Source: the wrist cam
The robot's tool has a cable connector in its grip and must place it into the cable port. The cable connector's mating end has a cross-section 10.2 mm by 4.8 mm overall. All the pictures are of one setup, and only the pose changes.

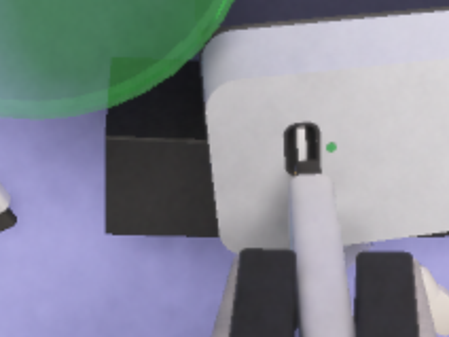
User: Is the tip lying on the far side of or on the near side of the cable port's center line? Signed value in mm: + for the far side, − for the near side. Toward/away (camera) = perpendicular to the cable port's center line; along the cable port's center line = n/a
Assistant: 4
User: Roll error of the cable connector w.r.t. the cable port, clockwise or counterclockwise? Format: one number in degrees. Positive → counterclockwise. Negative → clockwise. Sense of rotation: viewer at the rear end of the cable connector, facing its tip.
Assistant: -2.1
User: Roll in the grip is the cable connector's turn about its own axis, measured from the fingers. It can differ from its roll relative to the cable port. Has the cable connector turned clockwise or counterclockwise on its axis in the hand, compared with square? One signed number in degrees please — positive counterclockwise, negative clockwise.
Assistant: 0.0
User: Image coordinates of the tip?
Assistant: [307, 181]
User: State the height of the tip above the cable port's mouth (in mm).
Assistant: 5 mm

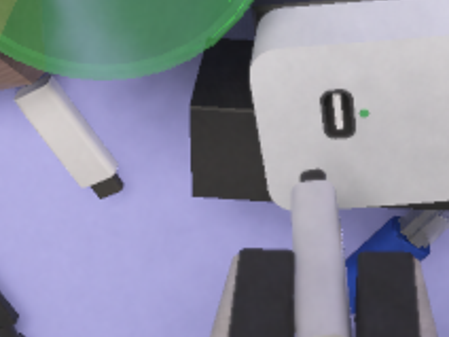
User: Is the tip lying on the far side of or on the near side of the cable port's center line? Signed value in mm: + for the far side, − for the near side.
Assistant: 1
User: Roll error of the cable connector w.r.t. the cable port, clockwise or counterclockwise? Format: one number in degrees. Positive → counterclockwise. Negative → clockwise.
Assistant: 1.8
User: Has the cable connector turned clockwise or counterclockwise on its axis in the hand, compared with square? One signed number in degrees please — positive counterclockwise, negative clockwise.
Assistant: 8.6
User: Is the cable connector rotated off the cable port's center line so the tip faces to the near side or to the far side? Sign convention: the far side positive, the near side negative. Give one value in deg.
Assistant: 3.9
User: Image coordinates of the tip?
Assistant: [315, 191]
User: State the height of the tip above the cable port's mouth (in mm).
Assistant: 25 mm

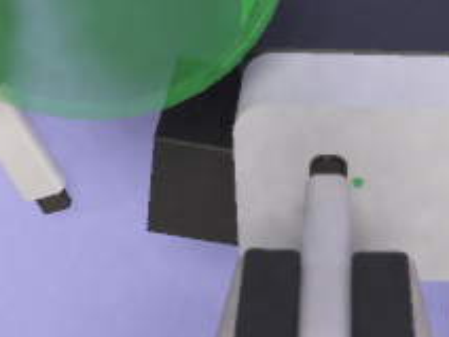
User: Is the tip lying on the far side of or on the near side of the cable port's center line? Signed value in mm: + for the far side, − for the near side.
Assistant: 0
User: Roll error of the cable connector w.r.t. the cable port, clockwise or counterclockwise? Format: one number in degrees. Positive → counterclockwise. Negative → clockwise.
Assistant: 0.0
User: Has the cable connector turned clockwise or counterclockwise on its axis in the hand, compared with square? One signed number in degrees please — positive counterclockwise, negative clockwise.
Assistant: 0.0
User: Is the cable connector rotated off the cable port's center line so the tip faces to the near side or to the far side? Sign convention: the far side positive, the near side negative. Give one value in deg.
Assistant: 0.0
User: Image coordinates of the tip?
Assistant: [328, 181]
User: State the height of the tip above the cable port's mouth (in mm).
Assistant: 0 mm

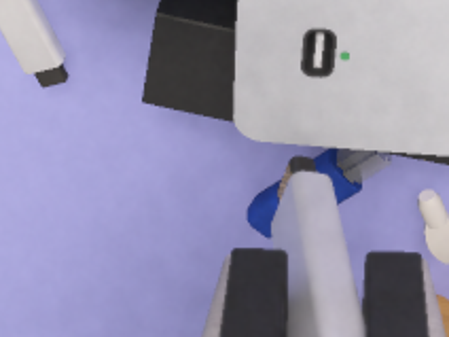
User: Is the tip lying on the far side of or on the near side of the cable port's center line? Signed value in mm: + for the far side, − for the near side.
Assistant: 6
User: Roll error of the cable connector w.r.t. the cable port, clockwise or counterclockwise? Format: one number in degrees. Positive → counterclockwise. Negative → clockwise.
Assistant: -14.3
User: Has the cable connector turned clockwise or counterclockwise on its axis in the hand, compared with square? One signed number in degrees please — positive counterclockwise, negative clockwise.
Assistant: -18.0
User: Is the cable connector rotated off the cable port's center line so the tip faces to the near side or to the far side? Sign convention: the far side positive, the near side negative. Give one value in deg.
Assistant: 3.4
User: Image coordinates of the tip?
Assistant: [295, 177]
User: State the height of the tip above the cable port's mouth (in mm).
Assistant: 31 mm
